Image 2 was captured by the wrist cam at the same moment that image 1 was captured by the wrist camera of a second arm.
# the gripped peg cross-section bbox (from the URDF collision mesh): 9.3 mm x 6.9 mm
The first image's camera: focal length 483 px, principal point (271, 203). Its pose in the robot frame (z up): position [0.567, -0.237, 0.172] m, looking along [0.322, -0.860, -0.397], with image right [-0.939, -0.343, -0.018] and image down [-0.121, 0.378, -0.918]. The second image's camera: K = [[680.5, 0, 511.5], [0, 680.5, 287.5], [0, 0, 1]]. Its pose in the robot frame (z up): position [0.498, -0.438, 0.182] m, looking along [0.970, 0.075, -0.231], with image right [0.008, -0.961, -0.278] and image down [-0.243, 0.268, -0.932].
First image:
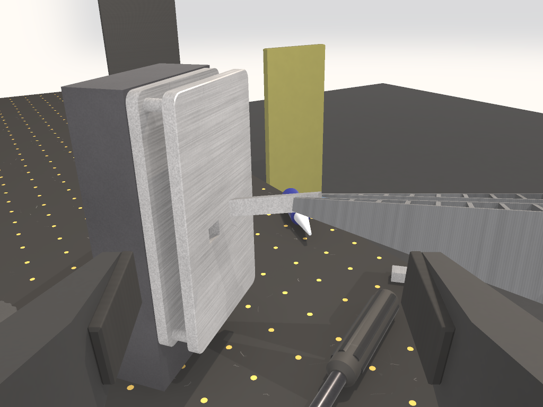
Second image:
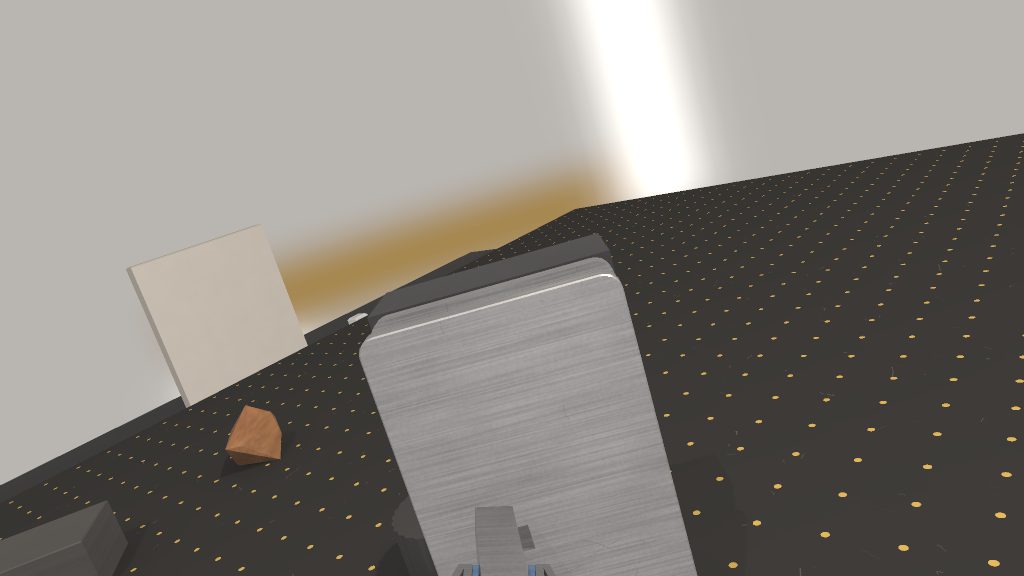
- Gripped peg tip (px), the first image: (233, 206)
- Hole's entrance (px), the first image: (214, 231)
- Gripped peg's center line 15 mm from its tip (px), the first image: (267, 204)
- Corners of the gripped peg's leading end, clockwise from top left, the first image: (228, 200), (235, 197), (237, 213), (230, 216)
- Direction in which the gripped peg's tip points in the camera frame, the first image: [-0.97, 0.07, 0.25]
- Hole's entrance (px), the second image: (513, 541)
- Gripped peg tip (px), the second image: (493, 520)
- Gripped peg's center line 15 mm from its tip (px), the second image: (497, 547)
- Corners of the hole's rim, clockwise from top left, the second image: (492, 533), (527, 524), (535, 548), (499, 557)
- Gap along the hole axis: 10 mm
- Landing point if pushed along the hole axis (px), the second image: (495, 497)
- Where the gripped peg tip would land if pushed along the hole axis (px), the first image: (211, 204)

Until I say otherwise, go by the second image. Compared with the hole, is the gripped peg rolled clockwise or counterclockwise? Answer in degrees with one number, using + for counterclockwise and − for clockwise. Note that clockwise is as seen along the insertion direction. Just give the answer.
-16

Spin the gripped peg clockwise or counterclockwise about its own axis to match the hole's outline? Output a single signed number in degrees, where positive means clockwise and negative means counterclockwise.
-16

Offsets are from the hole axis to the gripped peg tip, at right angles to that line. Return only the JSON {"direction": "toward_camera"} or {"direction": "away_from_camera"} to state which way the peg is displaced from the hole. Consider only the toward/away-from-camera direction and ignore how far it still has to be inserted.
{"direction": "toward_camera"}

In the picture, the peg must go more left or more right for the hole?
More right

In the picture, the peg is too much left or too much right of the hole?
Too much left

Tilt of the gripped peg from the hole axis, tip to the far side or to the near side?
Far side

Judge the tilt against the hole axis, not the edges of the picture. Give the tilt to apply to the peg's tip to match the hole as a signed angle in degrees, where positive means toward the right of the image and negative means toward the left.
+5°
